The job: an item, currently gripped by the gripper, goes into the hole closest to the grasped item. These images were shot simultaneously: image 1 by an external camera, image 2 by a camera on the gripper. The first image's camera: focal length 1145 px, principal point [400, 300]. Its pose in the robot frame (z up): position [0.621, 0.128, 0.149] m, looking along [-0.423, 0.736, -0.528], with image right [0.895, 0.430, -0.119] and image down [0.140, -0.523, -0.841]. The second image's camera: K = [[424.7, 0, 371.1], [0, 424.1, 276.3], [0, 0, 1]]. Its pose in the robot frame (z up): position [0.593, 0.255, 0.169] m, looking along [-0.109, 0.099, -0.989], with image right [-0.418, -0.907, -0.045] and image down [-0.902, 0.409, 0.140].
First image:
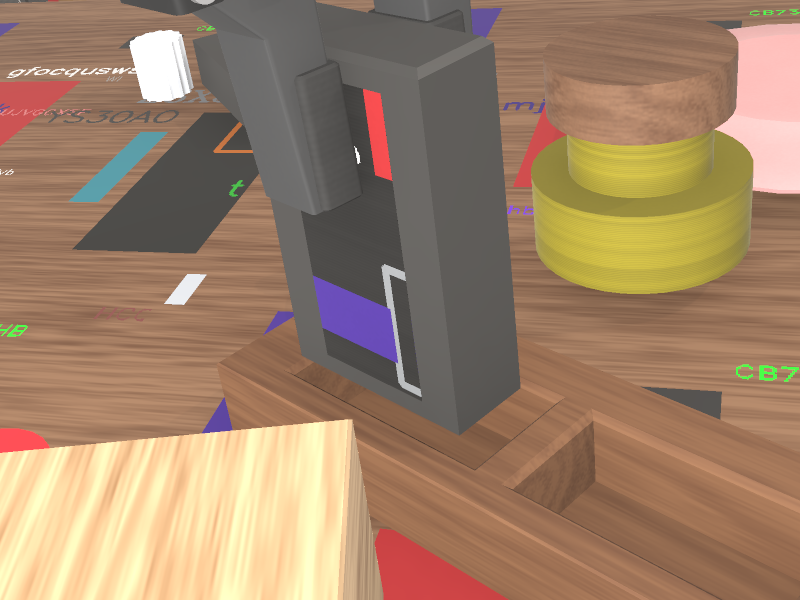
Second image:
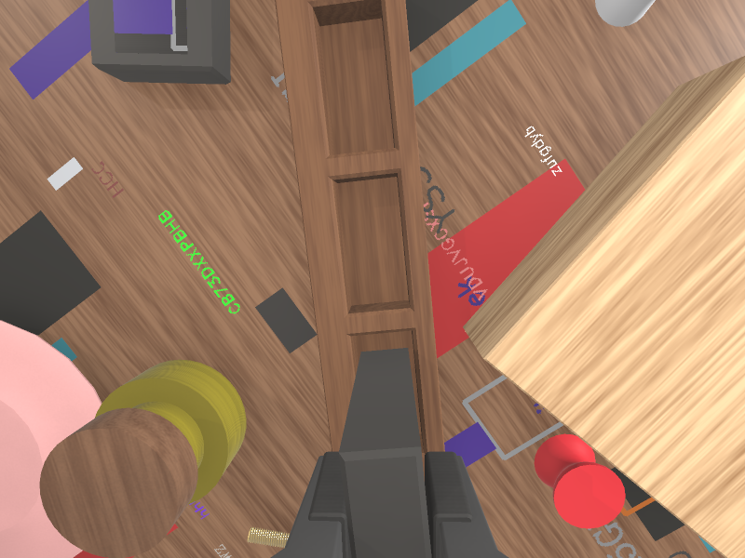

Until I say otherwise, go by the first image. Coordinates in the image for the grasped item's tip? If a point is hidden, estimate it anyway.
[407, 376]
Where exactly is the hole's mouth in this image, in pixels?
[419, 383]
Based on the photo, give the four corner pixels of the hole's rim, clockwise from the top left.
[293, 369], [374, 317], [555, 398], [474, 463]
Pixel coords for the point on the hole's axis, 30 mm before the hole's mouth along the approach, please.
[400, 248]
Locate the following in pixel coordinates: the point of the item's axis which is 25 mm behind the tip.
[392, 265]
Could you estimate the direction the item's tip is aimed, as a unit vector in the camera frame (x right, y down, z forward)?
[0.12, 0.84, 0.53]
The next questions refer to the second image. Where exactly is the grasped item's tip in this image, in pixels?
[390, 403]
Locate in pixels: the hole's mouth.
[387, 396]
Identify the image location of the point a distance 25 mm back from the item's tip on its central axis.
[390, 438]
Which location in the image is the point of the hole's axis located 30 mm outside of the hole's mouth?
[387, 438]
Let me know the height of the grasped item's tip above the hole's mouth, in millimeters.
1.1
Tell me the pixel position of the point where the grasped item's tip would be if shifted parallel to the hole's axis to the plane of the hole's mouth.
[390, 402]
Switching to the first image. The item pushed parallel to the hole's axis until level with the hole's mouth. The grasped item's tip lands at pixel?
[408, 381]
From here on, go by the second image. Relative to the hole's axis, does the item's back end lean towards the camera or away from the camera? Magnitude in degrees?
0.1° towards
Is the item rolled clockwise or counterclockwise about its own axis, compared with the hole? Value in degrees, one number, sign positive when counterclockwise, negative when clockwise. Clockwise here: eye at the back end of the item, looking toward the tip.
0.0
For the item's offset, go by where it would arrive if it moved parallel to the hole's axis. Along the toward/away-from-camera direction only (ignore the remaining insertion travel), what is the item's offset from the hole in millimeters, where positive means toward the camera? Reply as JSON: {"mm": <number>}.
{"mm": -2.1}
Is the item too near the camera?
No
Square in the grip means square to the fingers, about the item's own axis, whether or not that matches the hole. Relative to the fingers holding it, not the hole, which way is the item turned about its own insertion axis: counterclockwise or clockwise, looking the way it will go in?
Counterclockwise
